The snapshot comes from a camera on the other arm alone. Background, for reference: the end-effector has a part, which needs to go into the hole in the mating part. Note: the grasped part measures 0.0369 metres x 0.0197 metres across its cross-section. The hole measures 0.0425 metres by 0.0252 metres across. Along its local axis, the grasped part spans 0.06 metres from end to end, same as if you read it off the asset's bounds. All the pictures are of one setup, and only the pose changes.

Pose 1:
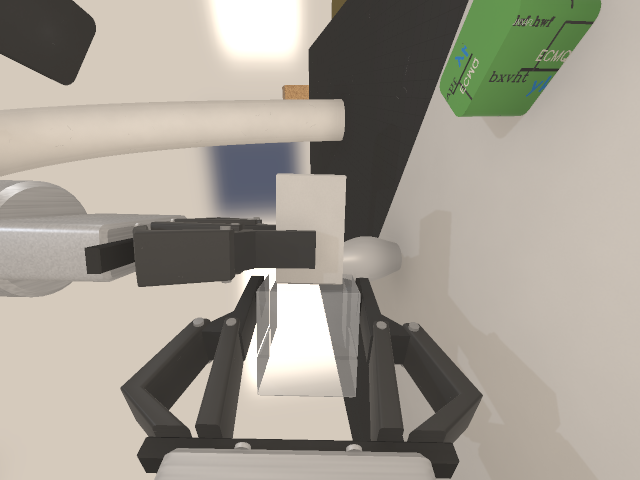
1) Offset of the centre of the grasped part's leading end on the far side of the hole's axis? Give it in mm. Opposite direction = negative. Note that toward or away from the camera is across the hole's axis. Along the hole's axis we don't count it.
0.0

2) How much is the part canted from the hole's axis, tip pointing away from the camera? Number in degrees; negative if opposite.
0.0

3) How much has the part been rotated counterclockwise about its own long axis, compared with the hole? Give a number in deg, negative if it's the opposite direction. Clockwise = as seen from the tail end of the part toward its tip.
0.0

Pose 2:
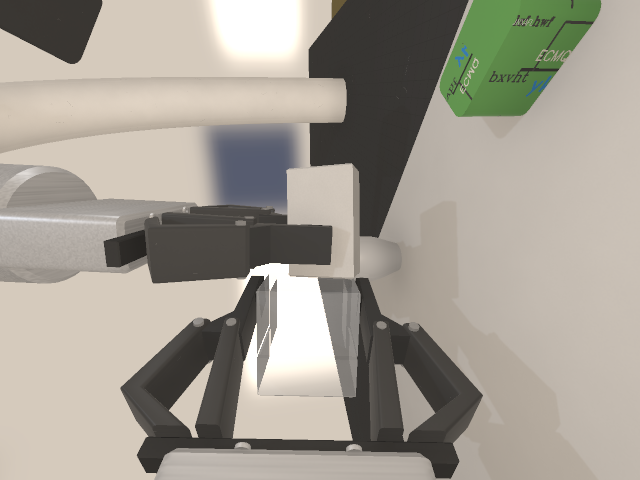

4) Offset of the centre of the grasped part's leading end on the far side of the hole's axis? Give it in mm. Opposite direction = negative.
-4.2

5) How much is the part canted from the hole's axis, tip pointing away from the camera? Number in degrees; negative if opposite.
-6.2

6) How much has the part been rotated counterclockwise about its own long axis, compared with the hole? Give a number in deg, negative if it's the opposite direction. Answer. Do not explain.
-17.8

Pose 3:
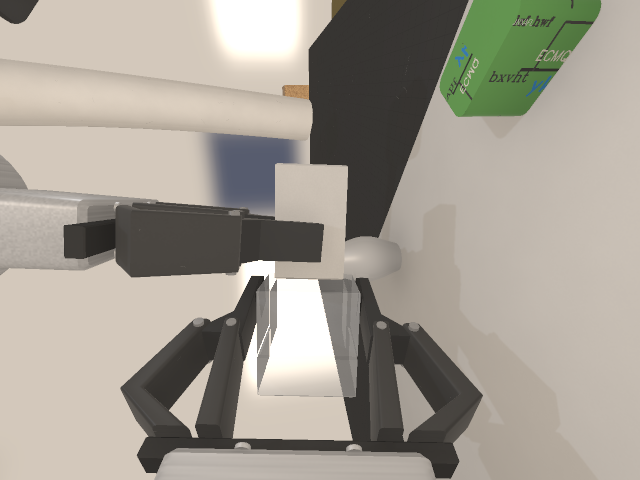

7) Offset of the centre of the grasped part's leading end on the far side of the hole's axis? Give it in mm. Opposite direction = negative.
-5.7

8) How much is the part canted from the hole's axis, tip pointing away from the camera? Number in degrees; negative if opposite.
-0.9

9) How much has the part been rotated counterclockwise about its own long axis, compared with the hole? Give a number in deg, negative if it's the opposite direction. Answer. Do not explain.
1.2

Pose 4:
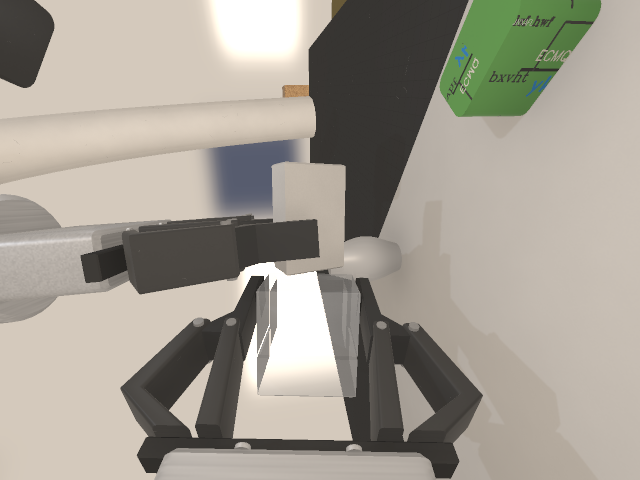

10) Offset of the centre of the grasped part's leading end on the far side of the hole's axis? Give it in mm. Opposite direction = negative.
4.1

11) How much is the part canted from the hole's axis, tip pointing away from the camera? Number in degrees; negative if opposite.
1.8

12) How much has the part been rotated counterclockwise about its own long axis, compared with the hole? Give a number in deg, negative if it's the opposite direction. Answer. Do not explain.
28.7

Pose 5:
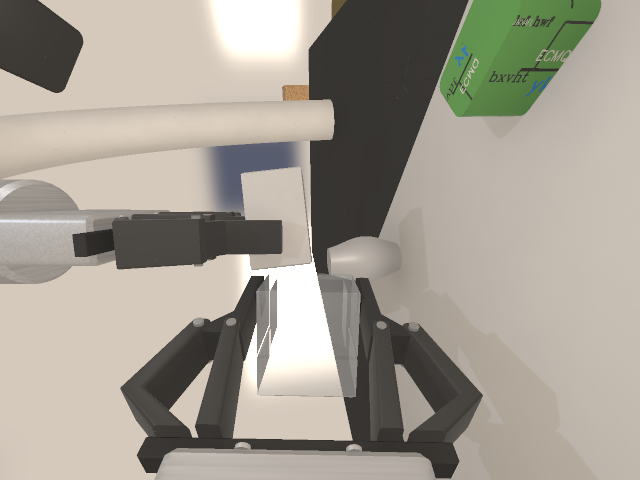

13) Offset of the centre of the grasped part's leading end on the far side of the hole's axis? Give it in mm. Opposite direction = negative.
15.4

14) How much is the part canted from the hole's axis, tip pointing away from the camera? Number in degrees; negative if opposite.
-10.9

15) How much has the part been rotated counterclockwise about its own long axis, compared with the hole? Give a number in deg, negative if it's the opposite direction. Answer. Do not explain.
0.0

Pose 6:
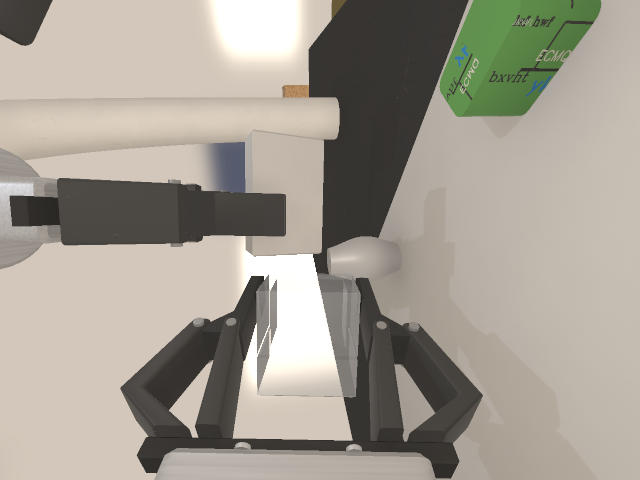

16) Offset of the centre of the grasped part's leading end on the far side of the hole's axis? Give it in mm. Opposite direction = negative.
-9.1

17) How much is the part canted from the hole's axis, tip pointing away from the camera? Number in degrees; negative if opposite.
-2.4

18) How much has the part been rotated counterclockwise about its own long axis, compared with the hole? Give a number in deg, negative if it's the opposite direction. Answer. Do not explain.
24.3

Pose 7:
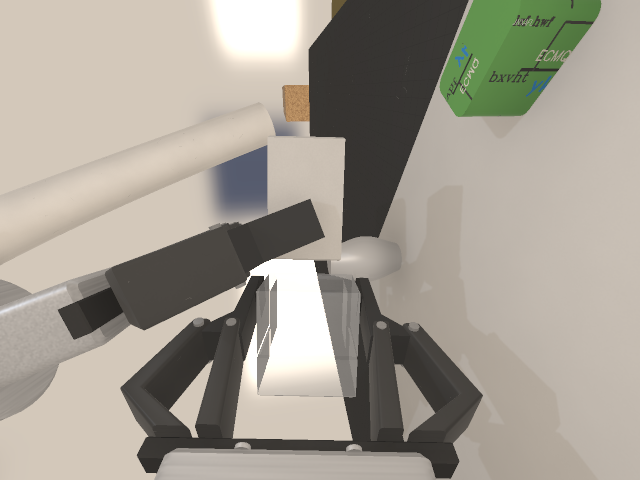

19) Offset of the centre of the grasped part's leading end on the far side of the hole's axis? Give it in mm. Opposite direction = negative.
-11.8

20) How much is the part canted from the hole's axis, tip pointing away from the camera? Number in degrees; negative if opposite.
0.0

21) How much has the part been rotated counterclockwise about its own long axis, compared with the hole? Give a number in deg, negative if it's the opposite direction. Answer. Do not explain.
0.0
